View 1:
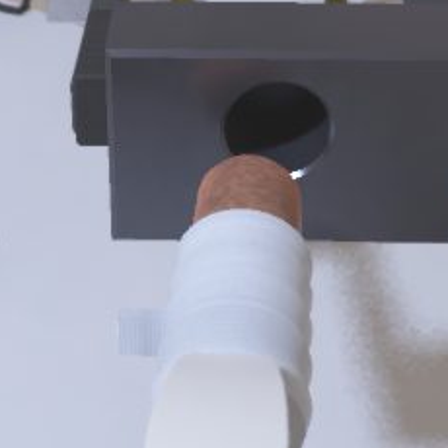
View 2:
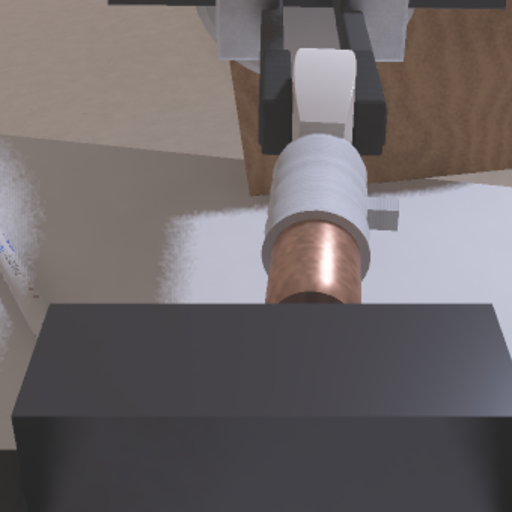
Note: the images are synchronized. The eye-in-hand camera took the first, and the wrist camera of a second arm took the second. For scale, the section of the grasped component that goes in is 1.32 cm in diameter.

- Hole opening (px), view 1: [277, 132]
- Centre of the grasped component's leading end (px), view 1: [250, 192]
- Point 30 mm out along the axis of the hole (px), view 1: [290, 261]
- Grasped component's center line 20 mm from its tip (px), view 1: [241, 290]
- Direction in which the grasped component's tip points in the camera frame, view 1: [0.08, -0.48, 0.87]
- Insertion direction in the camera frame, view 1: [0.00, -0.46, 0.89]
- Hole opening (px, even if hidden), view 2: [282, 378]
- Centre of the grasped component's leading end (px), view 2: [312, 326]
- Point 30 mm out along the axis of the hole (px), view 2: [280, 231]
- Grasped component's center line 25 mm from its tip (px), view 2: [317, 221]
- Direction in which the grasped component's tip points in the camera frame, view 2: [-0.08, 0.42, -0.90]
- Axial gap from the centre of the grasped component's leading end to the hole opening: 1.2 cm
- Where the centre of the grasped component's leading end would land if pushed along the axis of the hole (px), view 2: [316, 393]
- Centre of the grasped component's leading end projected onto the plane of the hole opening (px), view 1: [247, 146]
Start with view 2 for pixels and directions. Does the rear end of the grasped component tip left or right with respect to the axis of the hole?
Right
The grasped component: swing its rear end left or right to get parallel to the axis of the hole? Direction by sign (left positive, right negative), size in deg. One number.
4
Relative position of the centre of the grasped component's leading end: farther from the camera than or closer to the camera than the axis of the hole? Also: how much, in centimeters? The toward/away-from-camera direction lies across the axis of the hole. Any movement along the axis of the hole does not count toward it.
0.2 cm farther
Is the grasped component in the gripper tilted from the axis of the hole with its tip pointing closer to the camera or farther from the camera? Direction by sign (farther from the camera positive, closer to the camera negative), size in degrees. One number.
-1
